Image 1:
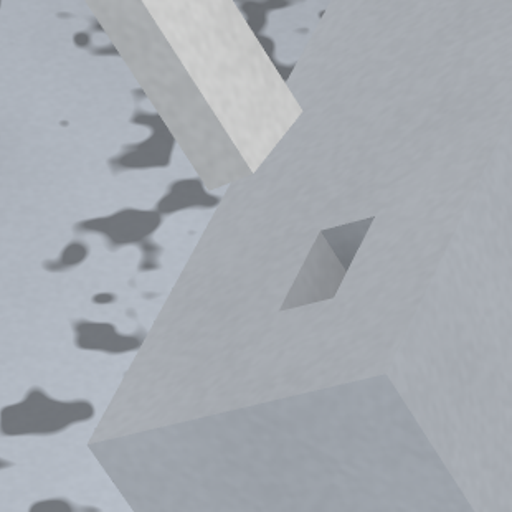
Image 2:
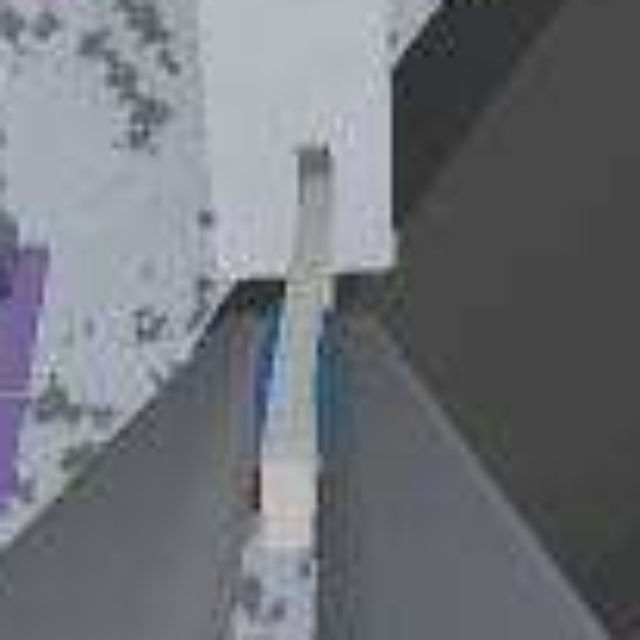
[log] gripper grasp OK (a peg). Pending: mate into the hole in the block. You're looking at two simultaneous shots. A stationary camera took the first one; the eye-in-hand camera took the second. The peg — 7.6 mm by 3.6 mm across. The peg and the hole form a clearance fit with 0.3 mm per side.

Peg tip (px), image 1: (256, 150)
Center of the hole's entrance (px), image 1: (326, 263)
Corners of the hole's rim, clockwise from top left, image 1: (320, 230), (374, 216), (333, 297), (278, 311)
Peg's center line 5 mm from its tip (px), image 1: (213, 83)
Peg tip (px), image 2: (320, 206)
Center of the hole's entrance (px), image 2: (314, 175)
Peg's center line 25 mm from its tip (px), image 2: (311, 281)
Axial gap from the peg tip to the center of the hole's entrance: 9.1 mm
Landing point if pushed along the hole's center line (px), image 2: (315, 175)
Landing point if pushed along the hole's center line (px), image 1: (328, 263)
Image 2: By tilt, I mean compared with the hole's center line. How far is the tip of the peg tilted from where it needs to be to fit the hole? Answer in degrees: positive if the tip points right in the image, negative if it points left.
+5°
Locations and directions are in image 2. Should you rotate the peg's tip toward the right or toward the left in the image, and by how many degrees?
Toward the left, 5°
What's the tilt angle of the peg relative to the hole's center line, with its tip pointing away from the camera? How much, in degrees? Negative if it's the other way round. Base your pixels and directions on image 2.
8
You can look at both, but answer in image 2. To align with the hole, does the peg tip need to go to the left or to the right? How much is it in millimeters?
0.1 mm left
